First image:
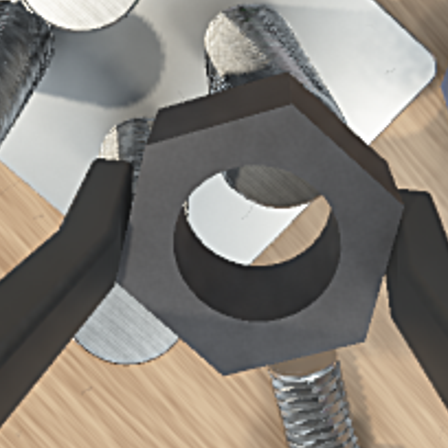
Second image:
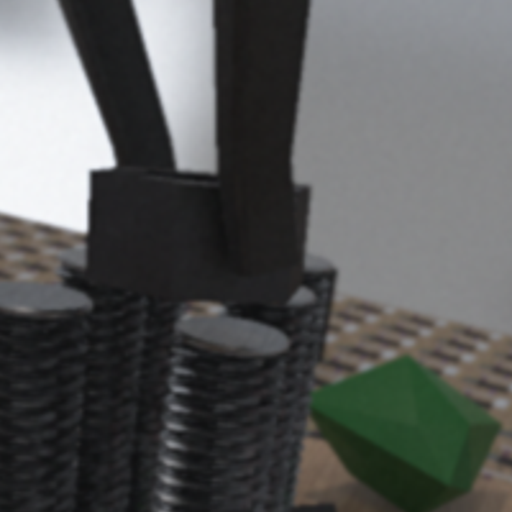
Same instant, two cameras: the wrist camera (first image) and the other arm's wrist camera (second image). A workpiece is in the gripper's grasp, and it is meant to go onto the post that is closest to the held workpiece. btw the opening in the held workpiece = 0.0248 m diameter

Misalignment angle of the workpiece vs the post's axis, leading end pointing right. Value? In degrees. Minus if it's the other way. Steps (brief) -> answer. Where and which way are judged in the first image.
Leading end at (256, 196)
20 mm back along its center line: (256, 243)
If it were straight, that would be at (266, 241)
The difference has a component of 10.4 px left
At about 6.75 px/mm, that's 10.4 / 6.75 = 1.5 mm
Its rear end leans asin(1.5 / 20) = 4° that way, so its leading end points right
=> 4
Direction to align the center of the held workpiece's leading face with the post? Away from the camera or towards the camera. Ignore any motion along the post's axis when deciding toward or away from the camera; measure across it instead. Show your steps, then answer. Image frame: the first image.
The first image: leading end at (256, 196), post at (282, 147)
The second image: leading end at (198, 284), post at (233, 331)
Let g be the gap along the axis, d the offset away from the first image's camera, and s the offset to the right in the first image
s ≈ -6.5 mm
In the first image it looks 6.5 mm out along the axis: 0.3 g + 0.95 d + 0.06 s = 6.5
In the second image it looks 8.2 mm out along the axis: 0.97 g - 0.19 d - 0.16 s = 8.2
Solving: g = 8.3 mm, d = 4.6 mm
=> towards
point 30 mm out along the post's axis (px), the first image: (302, 205)
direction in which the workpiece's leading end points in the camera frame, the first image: [0.10, -0.22, 0.97]
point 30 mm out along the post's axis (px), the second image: (254, 178)
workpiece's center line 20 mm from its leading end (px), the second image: (205, 180)
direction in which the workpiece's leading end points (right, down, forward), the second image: [-0.10, 0.96, 0.27]
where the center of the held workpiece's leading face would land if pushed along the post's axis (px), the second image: (193, 324)
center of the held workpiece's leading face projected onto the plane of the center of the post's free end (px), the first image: (253, 181)
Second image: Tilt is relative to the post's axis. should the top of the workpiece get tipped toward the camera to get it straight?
yes
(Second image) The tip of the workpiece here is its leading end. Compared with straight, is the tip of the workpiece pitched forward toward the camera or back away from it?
The tip is pitched forward toward the camera.
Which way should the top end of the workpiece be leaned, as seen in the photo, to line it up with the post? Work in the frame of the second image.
Right
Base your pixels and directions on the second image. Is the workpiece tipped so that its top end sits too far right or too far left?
left
